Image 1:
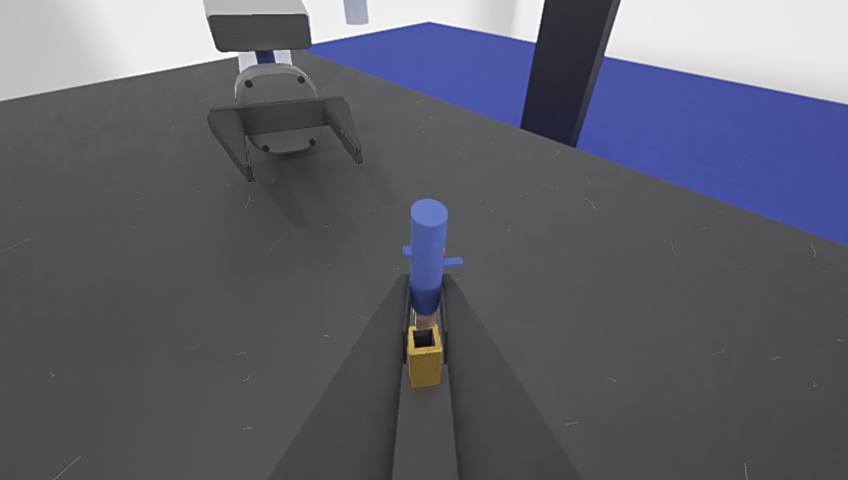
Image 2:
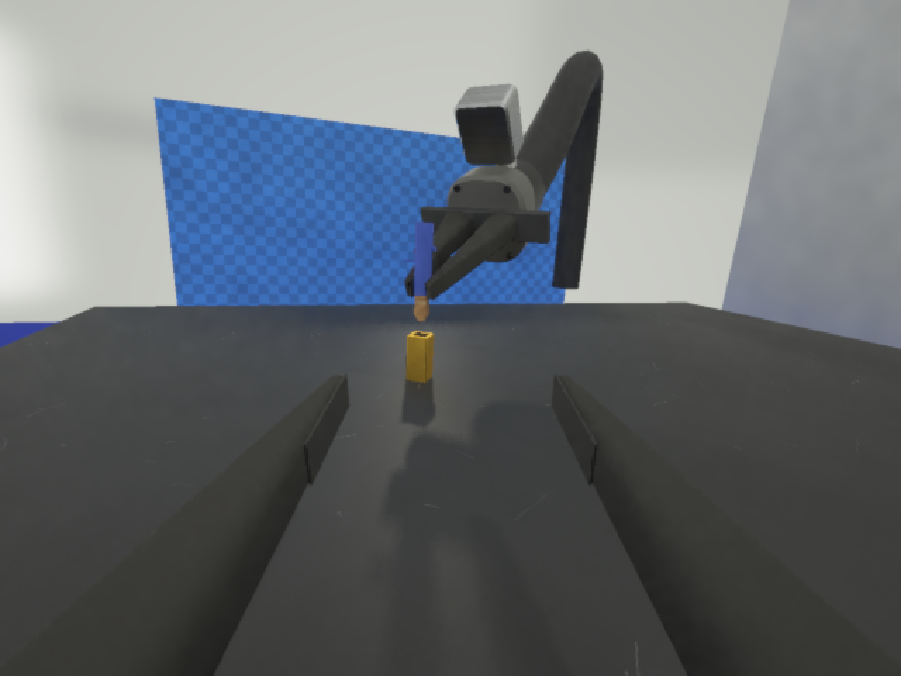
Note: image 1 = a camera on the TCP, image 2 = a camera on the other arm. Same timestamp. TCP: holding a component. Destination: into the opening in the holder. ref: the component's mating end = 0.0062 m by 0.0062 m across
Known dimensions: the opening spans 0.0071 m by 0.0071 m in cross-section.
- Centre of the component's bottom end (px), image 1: [423, 325]
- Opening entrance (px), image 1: [423, 338]
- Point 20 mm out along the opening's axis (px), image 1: [423, 302]
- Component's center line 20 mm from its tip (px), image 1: [425, 289]
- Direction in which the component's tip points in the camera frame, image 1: [-0.03, 0.71, 0.70]
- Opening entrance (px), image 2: [420, 334]
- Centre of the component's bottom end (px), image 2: [421, 320]
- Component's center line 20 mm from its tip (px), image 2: [422, 282]
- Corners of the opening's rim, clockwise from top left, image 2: [412, 335], [417, 332], [429, 333], [424, 336]
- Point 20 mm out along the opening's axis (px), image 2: [422, 297]
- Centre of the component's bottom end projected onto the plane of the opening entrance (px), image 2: [420, 334]
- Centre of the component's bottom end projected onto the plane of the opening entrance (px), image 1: [423, 338]
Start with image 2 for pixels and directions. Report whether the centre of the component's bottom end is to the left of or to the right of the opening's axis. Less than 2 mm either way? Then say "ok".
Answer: ok
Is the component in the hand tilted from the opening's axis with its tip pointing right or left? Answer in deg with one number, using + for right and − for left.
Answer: 0.3
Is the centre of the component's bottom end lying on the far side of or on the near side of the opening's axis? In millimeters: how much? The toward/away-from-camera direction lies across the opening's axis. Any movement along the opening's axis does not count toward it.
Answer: 0 mm
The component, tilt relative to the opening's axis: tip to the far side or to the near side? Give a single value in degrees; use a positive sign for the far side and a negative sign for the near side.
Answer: -3.0
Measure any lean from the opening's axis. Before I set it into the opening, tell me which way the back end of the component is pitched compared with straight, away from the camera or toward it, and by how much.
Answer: Away from the camera by 3.0°
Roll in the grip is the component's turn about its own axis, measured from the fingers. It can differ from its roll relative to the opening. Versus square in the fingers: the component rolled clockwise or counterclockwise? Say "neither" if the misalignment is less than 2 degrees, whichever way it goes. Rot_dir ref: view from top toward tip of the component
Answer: Counterclockwise
